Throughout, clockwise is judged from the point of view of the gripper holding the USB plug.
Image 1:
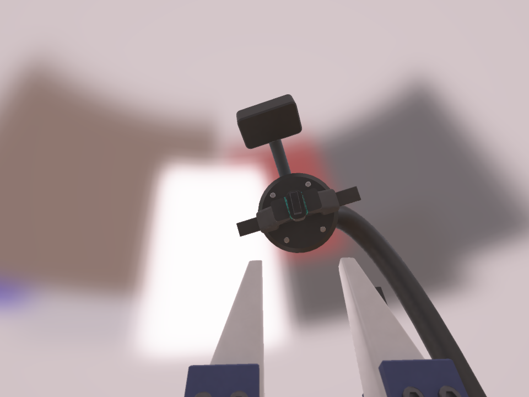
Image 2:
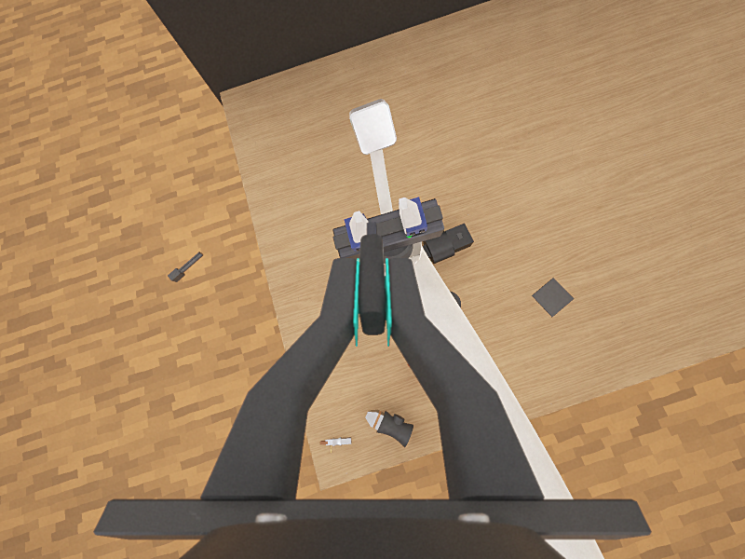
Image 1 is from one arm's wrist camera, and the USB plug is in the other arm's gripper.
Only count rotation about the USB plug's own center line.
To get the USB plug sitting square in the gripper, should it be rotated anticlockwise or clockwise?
clockwise
